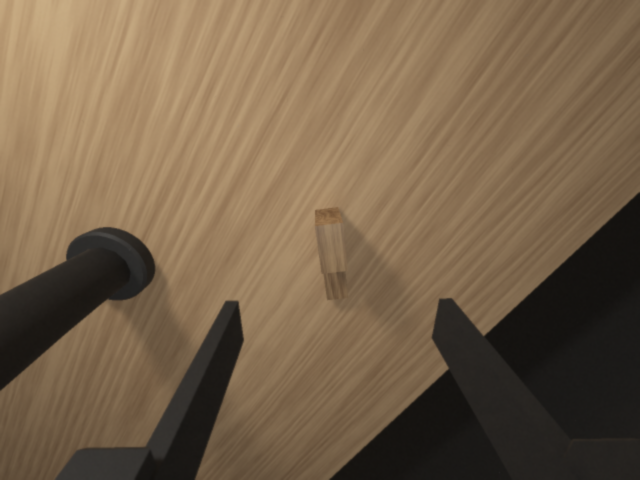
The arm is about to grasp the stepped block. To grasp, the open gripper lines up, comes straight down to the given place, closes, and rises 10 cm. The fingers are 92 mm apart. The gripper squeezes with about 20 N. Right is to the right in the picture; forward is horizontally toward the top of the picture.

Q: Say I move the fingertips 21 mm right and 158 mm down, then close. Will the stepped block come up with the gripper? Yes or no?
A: Yes

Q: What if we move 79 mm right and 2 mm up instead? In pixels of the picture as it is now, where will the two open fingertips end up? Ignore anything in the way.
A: (408, 322) and (602, 319)

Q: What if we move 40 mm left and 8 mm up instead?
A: (145, 334) and (353, 331)

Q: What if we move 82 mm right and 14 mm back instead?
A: (411, 342) and (594, 339)

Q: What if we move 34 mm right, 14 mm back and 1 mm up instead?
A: (313, 344) and (500, 342)
